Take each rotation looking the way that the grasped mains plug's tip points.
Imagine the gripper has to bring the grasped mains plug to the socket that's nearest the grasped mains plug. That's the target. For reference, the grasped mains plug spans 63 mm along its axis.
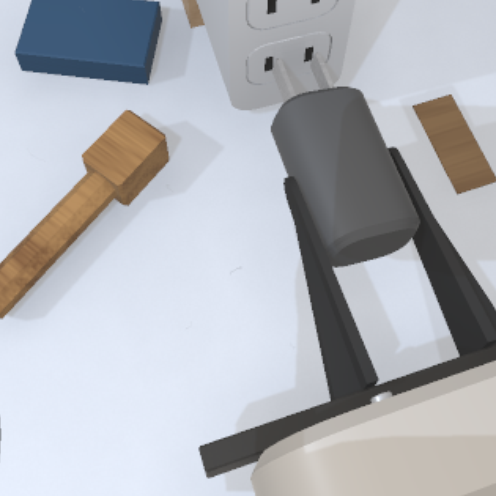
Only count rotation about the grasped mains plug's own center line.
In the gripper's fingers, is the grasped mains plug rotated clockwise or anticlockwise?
Clockwise
